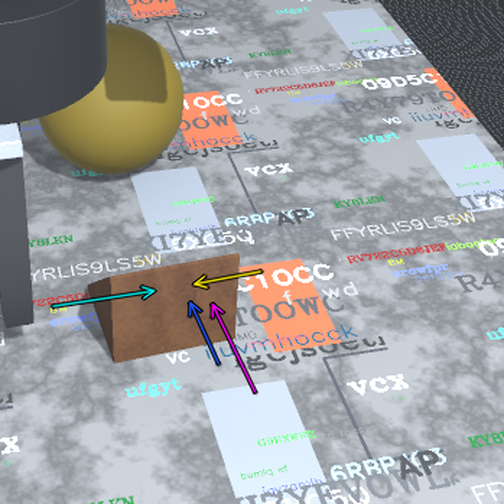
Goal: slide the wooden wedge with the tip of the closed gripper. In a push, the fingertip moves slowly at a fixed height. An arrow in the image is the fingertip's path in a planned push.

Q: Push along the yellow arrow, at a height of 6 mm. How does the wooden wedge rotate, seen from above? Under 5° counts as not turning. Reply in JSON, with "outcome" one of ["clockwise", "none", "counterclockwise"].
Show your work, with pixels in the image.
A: The push goes from (261, 271) to (194, 284).
In the image, it goes mostly left.
The center of mass is at (164, 296). Projected to the push's height, it's at (164, 314).
The push's line passes above the center of mass.
Pushing left, above the center of mass, turns it counterclockwise.
Answer: {"outcome": "counterclockwise"}
